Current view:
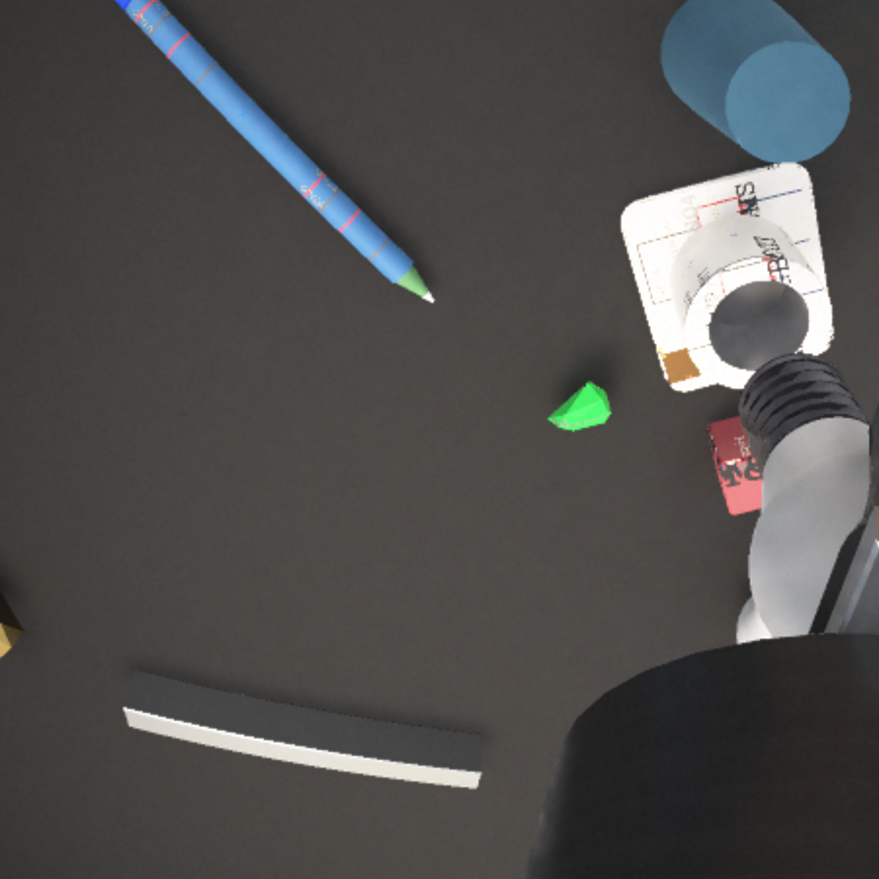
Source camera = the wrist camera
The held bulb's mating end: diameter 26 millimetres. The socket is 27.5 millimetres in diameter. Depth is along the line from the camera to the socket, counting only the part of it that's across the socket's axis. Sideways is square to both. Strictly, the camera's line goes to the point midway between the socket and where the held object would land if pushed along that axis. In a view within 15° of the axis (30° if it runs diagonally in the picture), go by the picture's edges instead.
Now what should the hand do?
It's lined up and straight, so guide it straight in.

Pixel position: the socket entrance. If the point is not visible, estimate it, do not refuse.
(759, 326)

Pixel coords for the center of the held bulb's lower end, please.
(791, 398)

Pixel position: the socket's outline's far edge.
(778, 365)

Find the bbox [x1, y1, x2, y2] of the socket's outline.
[708, 280, 810, 370]

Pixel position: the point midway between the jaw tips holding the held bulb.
(851, 524)

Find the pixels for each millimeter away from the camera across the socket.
3.2

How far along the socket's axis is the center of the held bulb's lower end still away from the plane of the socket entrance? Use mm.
34 mm

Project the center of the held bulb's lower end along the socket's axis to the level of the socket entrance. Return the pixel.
(757, 326)
